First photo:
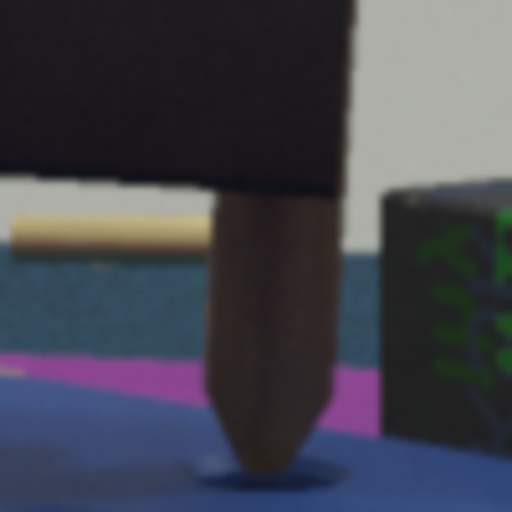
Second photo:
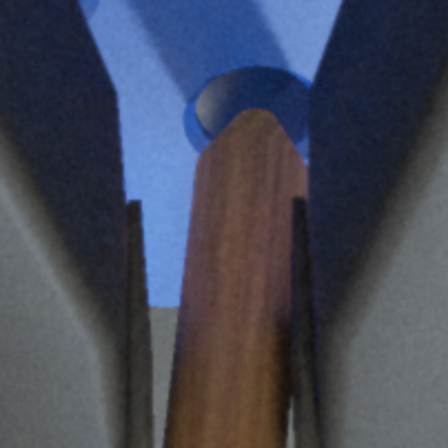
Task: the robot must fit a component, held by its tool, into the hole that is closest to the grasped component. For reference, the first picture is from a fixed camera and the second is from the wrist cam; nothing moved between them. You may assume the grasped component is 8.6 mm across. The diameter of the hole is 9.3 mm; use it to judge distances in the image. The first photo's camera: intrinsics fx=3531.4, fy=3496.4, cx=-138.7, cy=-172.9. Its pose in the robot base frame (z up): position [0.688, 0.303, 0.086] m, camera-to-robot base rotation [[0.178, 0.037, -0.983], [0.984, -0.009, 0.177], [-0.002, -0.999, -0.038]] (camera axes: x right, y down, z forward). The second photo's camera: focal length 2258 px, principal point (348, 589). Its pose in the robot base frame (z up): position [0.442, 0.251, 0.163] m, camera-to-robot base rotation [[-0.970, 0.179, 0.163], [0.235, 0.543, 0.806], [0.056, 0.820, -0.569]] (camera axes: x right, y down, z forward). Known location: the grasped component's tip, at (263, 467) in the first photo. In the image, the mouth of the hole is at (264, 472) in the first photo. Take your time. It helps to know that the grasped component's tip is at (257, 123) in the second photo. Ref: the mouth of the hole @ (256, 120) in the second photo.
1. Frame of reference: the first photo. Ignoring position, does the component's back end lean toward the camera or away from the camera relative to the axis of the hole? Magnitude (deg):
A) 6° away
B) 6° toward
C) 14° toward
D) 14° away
B
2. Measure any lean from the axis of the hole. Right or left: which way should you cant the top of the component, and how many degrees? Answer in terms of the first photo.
Left, 3 degrees
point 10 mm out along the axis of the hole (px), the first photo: (265, 319)
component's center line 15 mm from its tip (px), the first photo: (276, 243)
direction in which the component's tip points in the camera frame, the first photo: [-0.04, 0.99, 0.15]
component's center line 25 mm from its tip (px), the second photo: (231, 385)
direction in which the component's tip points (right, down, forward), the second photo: [0.05, -0.85, 0.53]
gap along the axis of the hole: 0 mm
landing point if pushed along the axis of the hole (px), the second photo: (256, 120)
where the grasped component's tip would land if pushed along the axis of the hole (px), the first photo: (263, 472)
